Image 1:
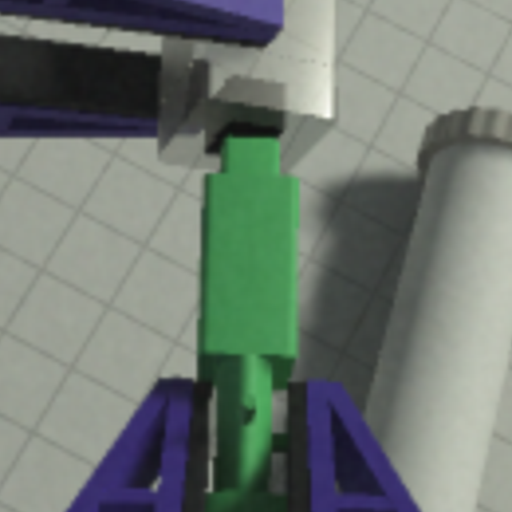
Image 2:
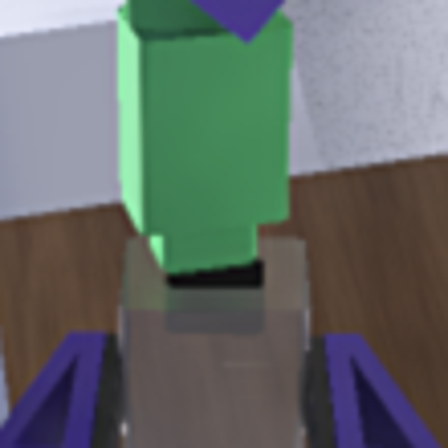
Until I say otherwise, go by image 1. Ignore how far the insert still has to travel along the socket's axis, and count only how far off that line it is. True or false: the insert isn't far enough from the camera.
True
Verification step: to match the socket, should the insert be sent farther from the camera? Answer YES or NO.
YES
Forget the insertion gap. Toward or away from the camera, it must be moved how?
Away from the camera
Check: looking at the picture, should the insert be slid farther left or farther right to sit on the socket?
Farther left
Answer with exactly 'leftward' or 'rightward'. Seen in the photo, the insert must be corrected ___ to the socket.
leftward
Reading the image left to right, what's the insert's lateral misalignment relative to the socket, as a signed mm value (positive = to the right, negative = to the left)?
+0.8 mm
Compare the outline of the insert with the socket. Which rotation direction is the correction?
Clockwise
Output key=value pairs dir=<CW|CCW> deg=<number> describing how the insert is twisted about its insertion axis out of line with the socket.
dir=CCW deg=16
